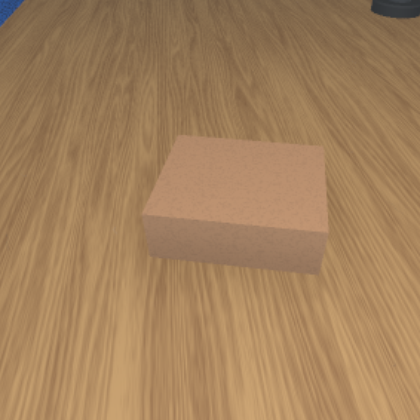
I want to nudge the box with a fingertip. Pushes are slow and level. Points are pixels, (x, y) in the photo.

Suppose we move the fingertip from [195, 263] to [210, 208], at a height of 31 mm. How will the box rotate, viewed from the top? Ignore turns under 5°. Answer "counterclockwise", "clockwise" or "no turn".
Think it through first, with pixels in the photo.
In the photo, it goes mostly up.
The center of mass is at [241, 198]. Projected to the push's height, it's at [242, 187].
The push's line passes left of the center of mass.
Pushing up, left of the center of mass, turns it clockwise.
Answer: clockwise
